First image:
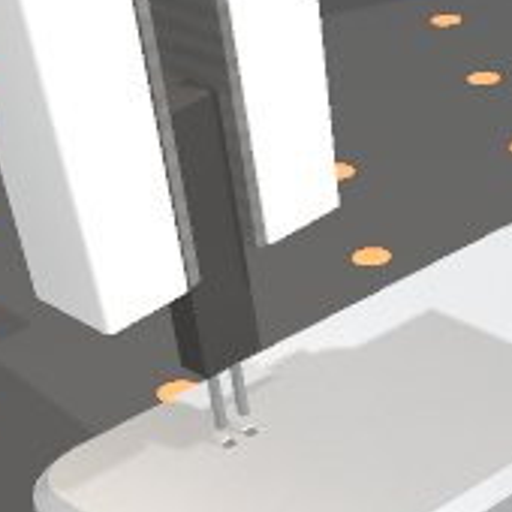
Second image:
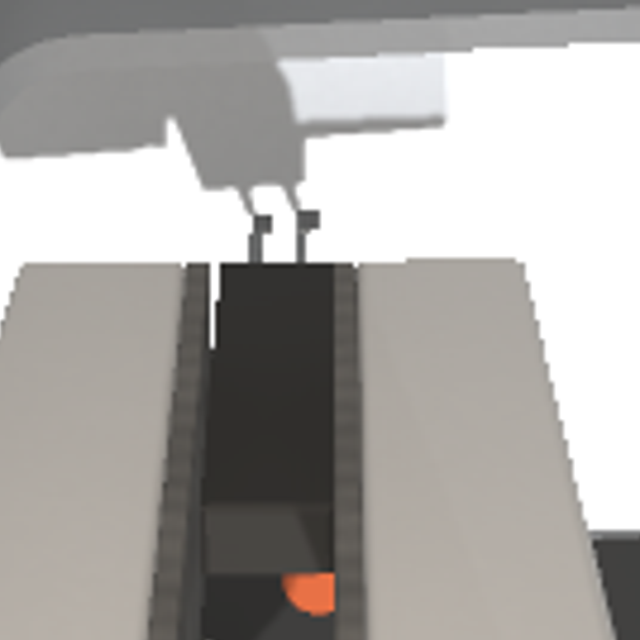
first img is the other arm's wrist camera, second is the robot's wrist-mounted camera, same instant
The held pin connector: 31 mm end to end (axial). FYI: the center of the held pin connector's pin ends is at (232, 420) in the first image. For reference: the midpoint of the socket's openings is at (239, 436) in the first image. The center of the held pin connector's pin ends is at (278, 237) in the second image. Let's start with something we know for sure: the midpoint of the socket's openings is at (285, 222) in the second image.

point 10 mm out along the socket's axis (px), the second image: (297, 304)

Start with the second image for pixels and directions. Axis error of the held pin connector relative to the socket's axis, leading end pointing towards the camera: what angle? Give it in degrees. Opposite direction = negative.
-1

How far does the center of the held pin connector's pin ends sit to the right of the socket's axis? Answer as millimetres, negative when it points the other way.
-0.5
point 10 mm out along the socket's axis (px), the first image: (229, 338)
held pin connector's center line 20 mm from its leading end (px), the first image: (196, 221)
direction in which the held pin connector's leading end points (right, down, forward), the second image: [0.00, -0.25, 0.97]
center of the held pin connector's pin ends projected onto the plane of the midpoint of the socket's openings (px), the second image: (276, 222)
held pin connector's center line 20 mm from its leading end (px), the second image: (272, 417)

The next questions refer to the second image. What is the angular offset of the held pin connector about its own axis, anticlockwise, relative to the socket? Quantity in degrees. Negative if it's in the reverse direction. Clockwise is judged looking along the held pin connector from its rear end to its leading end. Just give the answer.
-1
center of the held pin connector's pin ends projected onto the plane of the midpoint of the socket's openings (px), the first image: (234, 438)

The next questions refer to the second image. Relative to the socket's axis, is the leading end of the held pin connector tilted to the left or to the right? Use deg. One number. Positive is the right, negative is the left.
5

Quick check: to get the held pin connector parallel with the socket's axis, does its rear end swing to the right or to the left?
right
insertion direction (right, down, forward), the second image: [-0.08, -0.25, 0.96]
